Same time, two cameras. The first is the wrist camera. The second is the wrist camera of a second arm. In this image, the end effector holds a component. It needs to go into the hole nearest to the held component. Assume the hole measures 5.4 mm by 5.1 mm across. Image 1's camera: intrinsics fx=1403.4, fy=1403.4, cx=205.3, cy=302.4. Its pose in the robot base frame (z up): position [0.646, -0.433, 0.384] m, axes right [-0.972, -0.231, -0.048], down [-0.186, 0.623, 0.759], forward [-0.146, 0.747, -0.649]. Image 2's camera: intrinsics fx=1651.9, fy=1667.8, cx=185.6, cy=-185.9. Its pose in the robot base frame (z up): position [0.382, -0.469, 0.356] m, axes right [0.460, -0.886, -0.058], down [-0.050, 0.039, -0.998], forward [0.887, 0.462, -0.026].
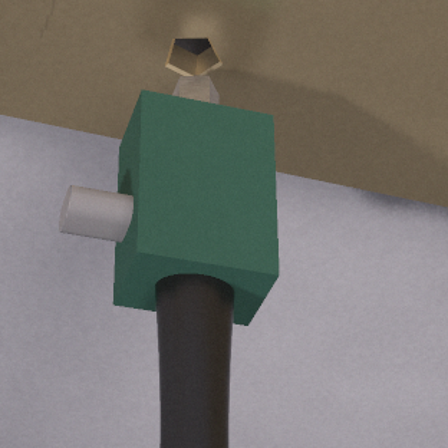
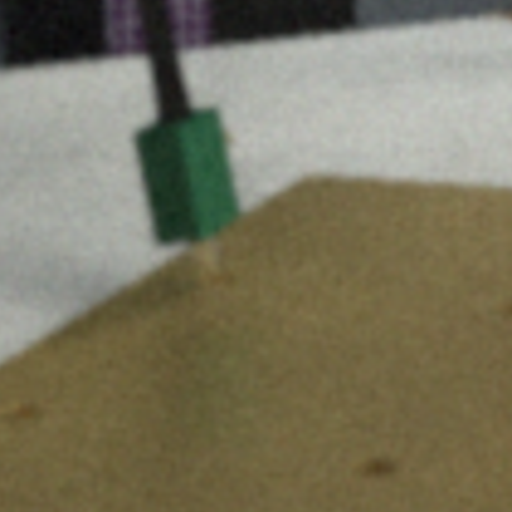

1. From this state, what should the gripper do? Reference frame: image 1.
Swing the component's back end 3.4° to the left and 7.7° nearer to the camera, pivoting on its leading end. Twist it 3.4° anticlockwise, as seen from its back end. Shift the component 2 mm nearer to the camera. Then slide it straight in.
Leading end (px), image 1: (195, 88)
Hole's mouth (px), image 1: (193, 57)
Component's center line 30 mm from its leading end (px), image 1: (194, 337)
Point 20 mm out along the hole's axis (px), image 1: (181, 195)
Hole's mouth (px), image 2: (217, 278)
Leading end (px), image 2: (205, 263)
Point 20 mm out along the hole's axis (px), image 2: (210, 160)
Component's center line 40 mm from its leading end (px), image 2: (157, 32)
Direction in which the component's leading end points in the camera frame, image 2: [0.20, 0.98, 0.04]
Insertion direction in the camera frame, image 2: [0.06, 1.00, 0.03]
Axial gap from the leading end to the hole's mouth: 3 mm
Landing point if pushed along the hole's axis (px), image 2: (206, 279)
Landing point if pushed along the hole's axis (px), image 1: (196, 71)
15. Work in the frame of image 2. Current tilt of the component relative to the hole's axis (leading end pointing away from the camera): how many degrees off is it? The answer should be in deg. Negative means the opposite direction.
0.9
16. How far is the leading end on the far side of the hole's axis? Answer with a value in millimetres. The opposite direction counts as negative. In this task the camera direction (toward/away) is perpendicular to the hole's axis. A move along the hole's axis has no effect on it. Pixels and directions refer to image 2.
0
